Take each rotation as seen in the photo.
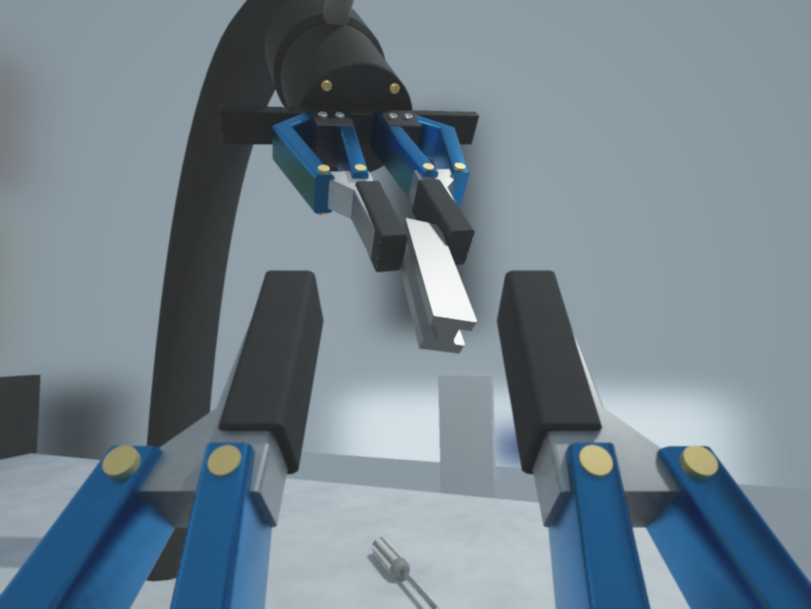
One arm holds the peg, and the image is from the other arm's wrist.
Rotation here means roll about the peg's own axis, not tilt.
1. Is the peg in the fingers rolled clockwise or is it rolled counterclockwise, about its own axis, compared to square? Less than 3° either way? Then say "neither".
Clockwise
